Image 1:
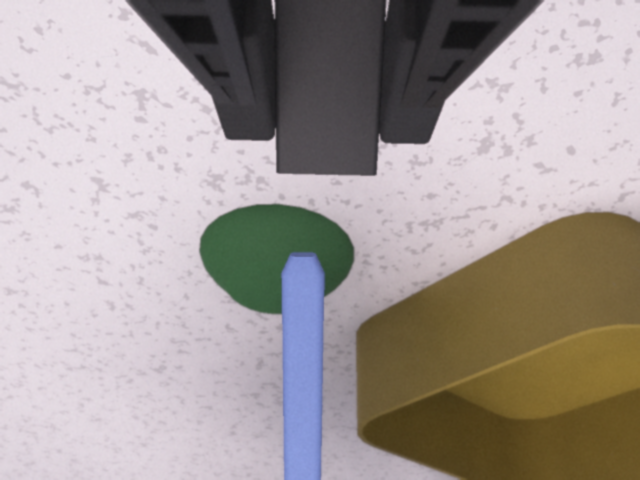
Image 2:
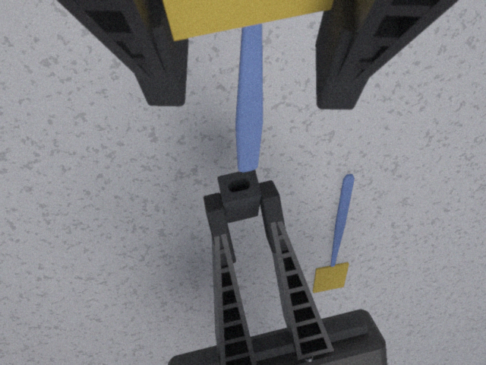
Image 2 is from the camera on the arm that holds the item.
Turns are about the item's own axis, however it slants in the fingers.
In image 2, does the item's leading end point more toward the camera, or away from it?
away

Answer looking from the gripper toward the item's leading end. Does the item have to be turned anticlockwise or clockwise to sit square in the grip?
clockwise

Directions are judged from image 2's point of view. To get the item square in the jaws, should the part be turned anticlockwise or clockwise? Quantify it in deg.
clockwise, 14 degrees

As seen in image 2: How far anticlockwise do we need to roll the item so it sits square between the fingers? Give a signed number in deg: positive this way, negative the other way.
-14

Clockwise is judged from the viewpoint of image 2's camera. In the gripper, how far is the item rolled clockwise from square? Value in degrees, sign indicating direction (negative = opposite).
-14
